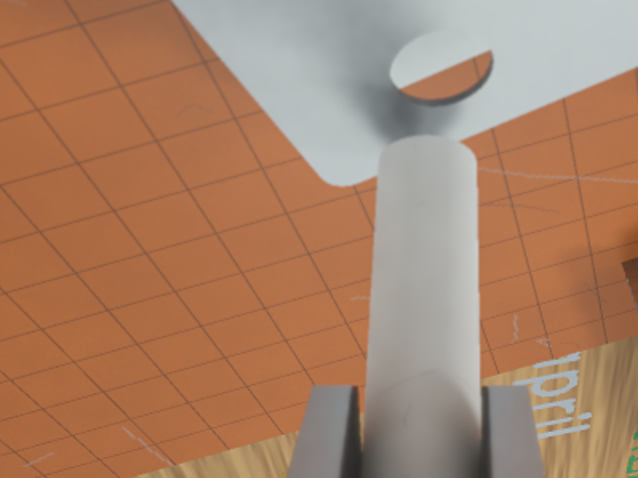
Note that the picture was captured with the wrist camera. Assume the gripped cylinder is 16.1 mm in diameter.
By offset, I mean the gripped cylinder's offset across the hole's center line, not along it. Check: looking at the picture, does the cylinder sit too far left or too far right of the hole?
Too far left

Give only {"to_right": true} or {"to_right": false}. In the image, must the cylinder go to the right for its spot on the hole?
{"to_right": true}

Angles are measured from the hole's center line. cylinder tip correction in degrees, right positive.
-11.8

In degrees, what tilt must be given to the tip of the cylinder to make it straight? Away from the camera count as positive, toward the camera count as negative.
+4.7°

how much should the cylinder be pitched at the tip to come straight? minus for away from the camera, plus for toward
-4.7°

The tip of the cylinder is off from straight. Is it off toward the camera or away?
toward

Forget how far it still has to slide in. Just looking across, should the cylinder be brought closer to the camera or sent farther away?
closer

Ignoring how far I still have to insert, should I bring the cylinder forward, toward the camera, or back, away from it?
I should bring it forward.
